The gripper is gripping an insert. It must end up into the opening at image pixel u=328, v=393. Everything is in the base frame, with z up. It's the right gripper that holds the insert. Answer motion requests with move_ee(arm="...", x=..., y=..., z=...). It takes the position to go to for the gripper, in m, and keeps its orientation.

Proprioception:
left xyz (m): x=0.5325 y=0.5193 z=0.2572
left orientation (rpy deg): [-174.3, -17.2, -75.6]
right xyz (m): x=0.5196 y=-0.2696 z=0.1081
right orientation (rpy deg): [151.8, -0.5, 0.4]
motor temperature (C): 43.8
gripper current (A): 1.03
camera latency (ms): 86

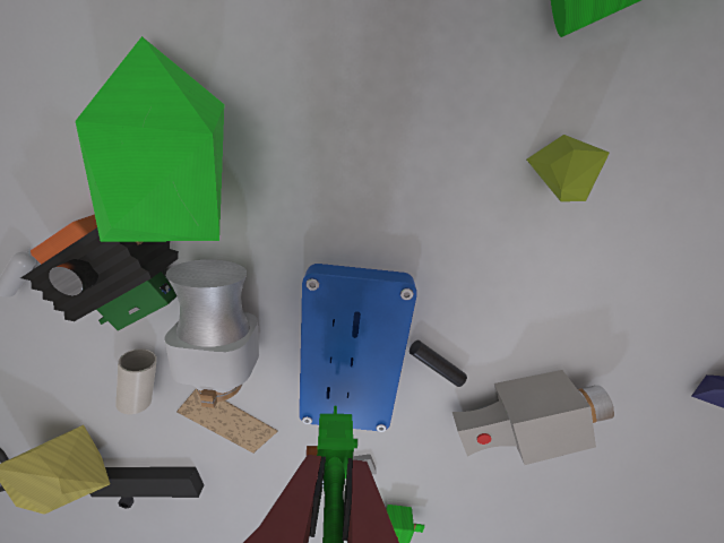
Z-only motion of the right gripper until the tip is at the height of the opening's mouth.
move_ee(arm="right", x=0.5196, y=-0.2696, z=0.0952)
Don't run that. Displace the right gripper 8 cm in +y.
move_ee(arm="right", x=0.5196, y=-0.1896, z=0.1081)
